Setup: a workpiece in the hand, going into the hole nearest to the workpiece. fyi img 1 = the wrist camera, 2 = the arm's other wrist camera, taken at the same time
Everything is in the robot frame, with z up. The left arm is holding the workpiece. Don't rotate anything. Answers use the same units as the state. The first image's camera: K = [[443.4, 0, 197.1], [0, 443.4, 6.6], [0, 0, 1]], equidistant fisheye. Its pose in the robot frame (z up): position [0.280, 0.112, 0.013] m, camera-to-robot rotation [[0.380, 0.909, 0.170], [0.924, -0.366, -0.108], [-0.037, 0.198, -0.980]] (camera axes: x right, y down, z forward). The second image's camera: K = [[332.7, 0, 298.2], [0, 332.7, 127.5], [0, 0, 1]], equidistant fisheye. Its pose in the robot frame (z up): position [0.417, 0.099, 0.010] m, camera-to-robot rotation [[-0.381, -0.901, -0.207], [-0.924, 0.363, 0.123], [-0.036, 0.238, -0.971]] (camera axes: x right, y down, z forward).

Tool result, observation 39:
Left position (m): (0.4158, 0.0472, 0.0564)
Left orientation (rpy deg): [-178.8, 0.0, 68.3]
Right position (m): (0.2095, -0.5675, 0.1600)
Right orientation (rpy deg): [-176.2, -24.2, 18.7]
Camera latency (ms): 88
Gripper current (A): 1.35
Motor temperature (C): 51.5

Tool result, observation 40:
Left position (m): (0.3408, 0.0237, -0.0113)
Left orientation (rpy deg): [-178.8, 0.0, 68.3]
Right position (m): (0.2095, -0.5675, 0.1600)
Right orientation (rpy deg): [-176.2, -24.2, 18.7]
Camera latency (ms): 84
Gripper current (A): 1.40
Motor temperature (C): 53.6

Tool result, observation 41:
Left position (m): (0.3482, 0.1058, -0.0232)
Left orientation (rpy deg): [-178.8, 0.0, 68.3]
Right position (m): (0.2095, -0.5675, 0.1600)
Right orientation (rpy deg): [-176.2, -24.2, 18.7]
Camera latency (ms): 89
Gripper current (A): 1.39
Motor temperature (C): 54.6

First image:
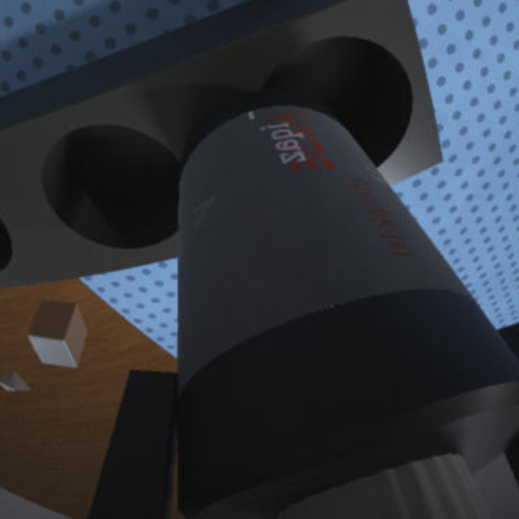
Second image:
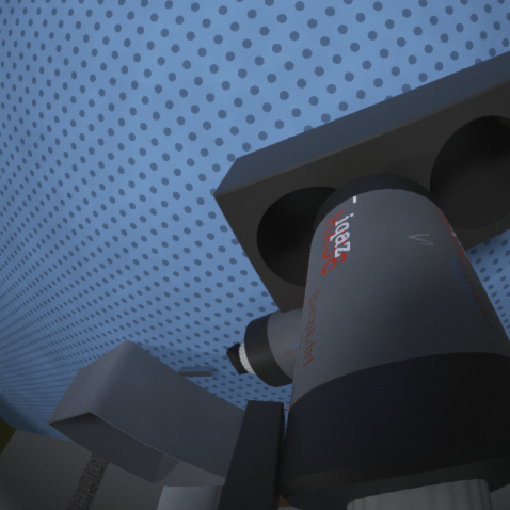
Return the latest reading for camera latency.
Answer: 89 ms
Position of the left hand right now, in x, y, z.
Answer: (0.3482, 0.1058, -0.0232)
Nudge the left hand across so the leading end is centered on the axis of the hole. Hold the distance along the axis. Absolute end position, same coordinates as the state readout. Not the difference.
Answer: (0.3468, 0.1299, -0.0232)
